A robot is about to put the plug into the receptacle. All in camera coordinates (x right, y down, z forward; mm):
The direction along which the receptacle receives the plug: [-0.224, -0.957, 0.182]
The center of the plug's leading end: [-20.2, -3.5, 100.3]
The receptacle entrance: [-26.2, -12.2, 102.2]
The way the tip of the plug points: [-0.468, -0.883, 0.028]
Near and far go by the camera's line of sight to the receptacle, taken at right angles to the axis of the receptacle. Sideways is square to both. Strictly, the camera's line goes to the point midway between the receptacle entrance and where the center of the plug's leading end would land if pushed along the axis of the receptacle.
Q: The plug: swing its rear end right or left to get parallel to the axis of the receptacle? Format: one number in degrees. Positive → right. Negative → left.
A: -16

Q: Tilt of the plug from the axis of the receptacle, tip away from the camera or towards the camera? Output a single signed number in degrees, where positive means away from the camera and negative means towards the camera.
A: -6

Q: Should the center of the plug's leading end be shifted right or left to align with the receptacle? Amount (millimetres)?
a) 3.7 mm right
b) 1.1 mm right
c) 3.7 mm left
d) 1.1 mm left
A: c

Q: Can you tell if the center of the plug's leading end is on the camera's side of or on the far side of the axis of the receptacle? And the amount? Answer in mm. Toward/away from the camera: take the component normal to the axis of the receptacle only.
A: 0.8 mm to the camera's side
